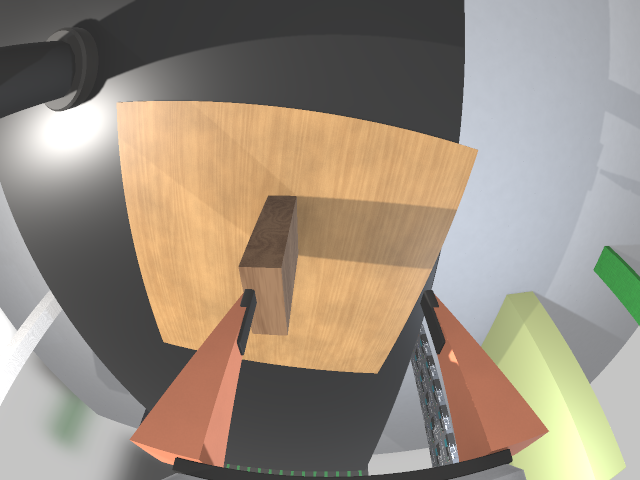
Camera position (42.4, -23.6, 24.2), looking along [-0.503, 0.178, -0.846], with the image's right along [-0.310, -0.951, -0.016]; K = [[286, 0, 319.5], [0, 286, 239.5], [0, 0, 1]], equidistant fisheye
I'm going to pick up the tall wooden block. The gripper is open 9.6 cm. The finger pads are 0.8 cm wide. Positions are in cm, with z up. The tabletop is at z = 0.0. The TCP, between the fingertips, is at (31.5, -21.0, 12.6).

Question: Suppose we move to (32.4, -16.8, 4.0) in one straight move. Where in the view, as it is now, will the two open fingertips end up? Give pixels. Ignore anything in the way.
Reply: (227, 227) and (342, 228)

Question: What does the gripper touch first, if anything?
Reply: The tall wooden block
